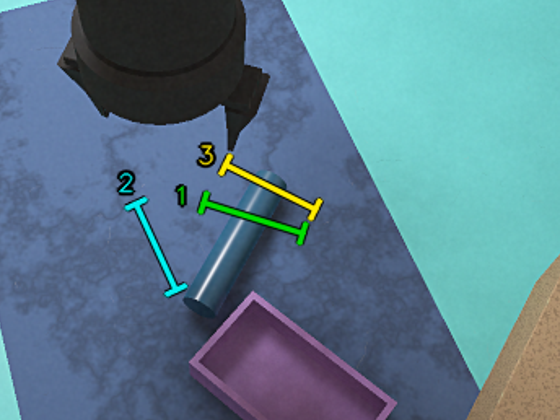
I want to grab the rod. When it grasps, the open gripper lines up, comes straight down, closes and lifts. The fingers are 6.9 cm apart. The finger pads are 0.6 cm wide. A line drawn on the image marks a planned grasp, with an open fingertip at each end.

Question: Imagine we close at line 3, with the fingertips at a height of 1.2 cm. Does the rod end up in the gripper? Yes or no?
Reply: Yes
